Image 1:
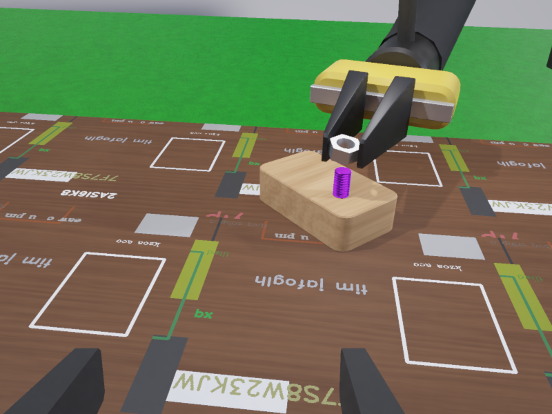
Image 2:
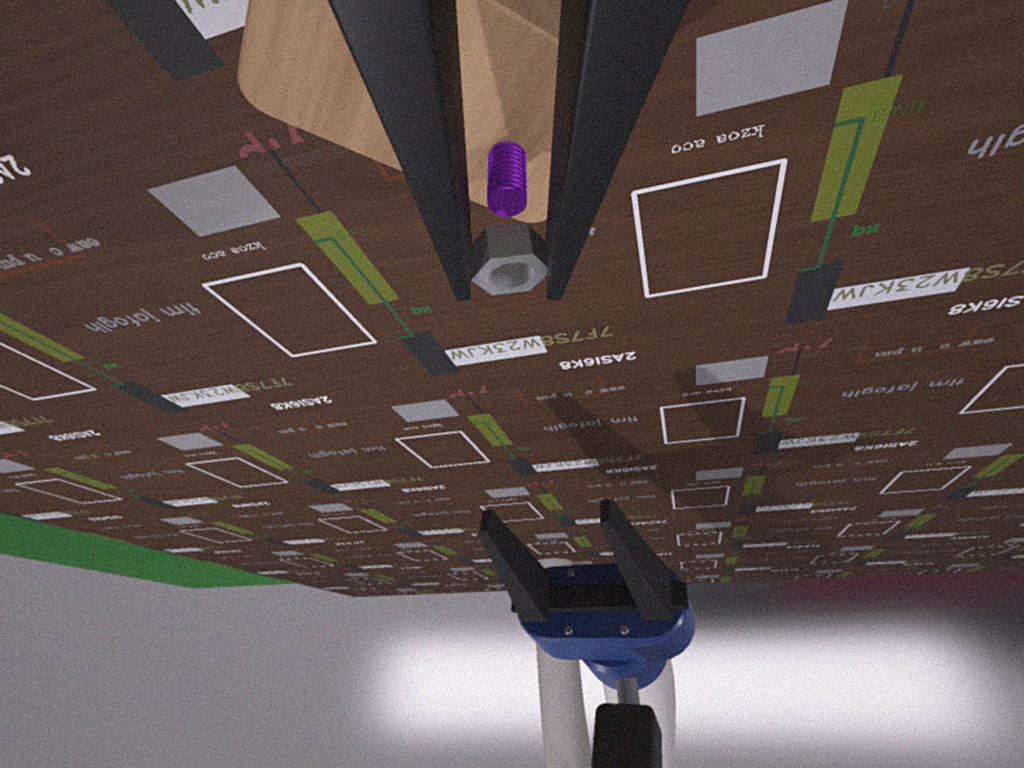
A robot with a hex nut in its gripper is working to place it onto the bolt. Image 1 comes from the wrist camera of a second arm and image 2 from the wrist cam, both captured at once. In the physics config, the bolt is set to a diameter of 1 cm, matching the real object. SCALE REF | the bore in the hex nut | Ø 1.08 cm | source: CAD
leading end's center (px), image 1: (343, 156)
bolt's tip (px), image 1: (343, 170)
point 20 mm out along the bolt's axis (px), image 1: (346, 138)
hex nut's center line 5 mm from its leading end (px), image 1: (344, 148)
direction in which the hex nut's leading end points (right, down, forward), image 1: [-0.09, 0.76, 0.65]
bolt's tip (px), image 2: (507, 203)
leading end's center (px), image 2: (506, 244)
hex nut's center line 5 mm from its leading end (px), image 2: (509, 262)
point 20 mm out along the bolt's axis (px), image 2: (506, 268)
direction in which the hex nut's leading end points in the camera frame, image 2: [-0.14, -0.93, 0.35]
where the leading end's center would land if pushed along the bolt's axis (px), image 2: (506, 212)
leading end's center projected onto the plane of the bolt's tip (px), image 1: (341, 172)

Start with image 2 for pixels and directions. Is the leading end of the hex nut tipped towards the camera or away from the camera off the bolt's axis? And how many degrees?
8 deg towards

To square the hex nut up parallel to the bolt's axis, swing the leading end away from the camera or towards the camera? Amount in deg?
8 deg away

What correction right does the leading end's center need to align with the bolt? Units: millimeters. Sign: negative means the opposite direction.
0.2

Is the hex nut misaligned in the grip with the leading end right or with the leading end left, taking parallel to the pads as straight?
left

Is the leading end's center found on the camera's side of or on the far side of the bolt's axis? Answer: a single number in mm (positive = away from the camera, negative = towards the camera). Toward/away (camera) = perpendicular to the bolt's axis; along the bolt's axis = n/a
2.9

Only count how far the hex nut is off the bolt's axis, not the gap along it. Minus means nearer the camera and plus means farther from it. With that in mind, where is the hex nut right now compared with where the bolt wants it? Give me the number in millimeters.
+2.9 mm

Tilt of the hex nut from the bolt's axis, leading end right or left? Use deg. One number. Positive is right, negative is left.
-8

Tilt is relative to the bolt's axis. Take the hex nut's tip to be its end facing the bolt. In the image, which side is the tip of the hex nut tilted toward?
Left

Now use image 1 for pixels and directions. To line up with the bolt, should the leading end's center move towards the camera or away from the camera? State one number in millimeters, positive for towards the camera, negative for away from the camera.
-2.8

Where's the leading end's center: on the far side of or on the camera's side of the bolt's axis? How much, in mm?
2.8 mm to the camera's side
